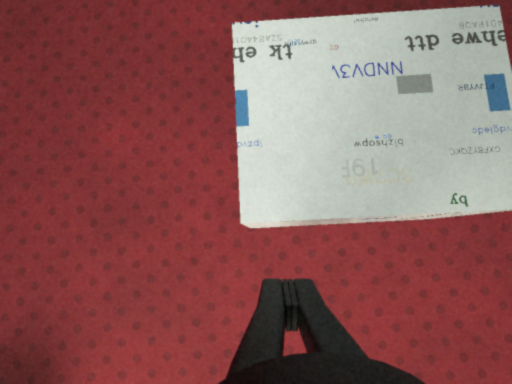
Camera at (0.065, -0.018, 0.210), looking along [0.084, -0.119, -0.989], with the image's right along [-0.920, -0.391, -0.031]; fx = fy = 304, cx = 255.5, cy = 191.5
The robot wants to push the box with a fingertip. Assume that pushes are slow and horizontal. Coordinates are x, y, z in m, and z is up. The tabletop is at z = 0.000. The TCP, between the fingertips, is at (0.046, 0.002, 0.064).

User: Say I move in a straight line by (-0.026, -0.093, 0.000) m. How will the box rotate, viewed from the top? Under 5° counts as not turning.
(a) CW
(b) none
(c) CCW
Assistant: c
